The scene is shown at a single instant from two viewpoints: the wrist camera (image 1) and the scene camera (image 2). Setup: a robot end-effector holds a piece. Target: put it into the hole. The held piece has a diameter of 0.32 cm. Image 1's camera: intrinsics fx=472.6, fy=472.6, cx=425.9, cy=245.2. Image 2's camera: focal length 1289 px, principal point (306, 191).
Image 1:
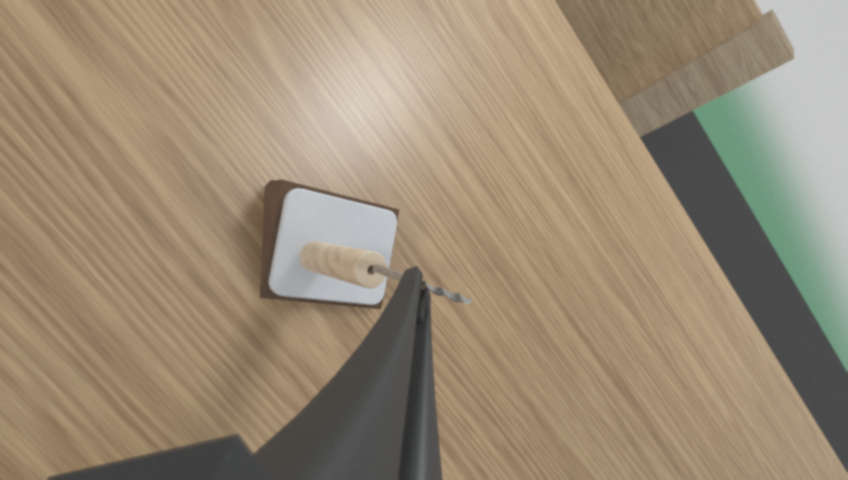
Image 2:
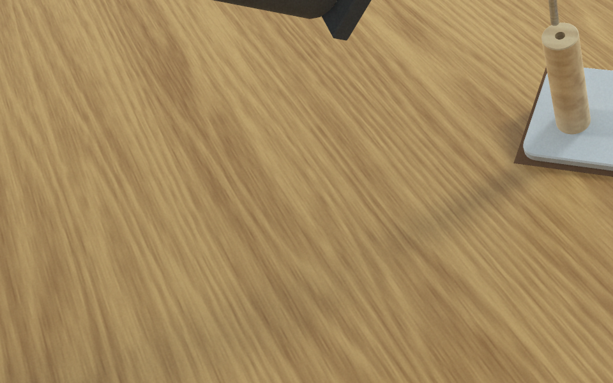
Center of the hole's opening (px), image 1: (371, 270)
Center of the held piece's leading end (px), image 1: (376, 268)
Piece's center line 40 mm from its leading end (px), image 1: (449, 294)
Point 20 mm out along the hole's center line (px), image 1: (401, 277)
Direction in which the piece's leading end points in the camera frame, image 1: [-0.64, -0.17, 0.75]
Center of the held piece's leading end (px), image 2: (554, 23)
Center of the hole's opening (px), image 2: (560, 35)
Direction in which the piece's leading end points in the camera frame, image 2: [0.22, 0.51, 0.83]
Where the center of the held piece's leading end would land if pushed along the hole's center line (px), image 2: (556, 32)
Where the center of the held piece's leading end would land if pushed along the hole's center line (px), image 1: (368, 266)

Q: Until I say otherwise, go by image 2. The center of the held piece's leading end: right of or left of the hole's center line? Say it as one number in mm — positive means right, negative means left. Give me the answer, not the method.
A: -1.2

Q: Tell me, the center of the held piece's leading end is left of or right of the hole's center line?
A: Left

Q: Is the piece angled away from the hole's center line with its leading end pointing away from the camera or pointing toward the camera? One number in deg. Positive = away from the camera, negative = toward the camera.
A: 5

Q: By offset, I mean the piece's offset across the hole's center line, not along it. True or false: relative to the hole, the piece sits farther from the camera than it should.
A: True

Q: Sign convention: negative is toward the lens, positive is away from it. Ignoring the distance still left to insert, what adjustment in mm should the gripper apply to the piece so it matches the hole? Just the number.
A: -1.7
